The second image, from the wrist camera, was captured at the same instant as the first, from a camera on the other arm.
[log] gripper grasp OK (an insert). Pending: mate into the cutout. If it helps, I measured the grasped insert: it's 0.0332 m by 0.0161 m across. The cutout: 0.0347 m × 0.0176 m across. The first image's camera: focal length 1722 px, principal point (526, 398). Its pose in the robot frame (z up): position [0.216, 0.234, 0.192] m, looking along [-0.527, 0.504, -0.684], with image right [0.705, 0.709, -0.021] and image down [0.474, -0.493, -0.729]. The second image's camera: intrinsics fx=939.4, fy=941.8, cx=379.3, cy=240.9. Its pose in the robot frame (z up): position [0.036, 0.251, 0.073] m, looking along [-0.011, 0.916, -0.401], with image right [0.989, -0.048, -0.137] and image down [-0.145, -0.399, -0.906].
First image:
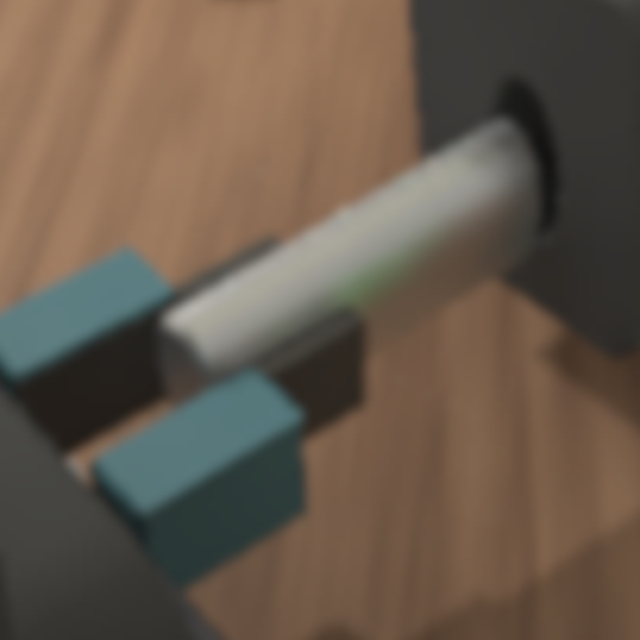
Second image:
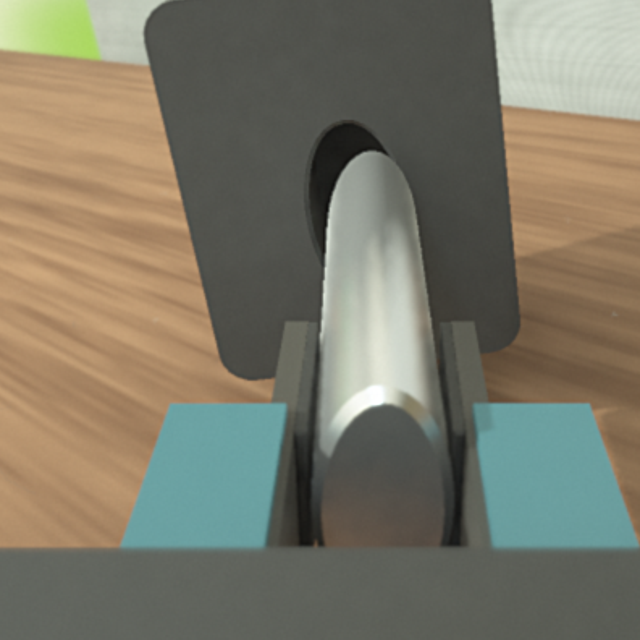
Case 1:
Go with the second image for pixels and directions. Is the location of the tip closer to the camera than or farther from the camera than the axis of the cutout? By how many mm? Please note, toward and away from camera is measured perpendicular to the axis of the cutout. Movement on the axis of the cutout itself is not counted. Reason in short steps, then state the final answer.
The second image: tip at (372, 235), cutout at (358, 214)
The first image: tip at (512, 190), cutout at (524, 163)
Let g be the gap along the axis, d the offset away from the second image's camera, and s the offset to the right in the second image
s ≈ 2.7 mm
In the second image it looks 3.5 mm out along the axis: 0.38 g + 0.92 d - 0.02 s = 3.5
In the first image it looks 4.1 mm out along the axis: 0.84 g + 0.43 d - 0.32 s = 4.1
Solving: g = 5.0 mm, d = 1.8 mm
Answer: farther, 1.8 mm
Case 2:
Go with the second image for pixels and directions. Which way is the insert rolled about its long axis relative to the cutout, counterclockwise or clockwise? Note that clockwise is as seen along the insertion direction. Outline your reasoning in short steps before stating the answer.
Across its tip, its midline runs from (334, 235) to (409, 235)
Matched to the cutout, that would run from (335, 240) to (409, 230)
So it's rolled about 8° clockwise
Answer: clockwise
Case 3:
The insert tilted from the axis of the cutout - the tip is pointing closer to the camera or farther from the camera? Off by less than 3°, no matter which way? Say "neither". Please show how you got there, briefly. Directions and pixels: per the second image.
If it were straight, the insert would be seen about 24° from end-on
It's seen about 26° from end-on
Its back end leans 26 - 24 = 2° farther from the camera, so its tip points closer to the camera
Answer: neither
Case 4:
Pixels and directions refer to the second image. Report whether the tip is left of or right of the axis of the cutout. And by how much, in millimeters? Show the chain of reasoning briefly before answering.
Tip at (372, 235), cutout at (358, 214)
Gap along the axis ≈ 4.9 mm
Pushed straight in, it lands at (372, 224)
Its miss has a component of 14.8 px right
Scale that way ≈ 5.42 px/mm
Offset = 14.8 / 5.42 = 2.7 mm
Answer: right, 2.7 mm
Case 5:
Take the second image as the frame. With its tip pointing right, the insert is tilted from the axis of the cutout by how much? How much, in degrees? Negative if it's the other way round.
-2
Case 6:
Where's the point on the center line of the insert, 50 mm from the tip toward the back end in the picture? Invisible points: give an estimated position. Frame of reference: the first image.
(293, 326)
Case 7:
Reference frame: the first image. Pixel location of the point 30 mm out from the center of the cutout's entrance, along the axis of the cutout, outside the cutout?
(395, 233)
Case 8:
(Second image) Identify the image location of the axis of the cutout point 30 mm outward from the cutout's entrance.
(353, 288)
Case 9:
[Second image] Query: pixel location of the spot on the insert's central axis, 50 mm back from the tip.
(378, 399)
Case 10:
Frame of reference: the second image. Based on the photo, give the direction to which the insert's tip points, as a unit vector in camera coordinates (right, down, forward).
[-0.02, -0.44, 0.90]
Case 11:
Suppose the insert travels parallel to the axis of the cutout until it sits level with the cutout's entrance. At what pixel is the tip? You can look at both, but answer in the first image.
(533, 179)
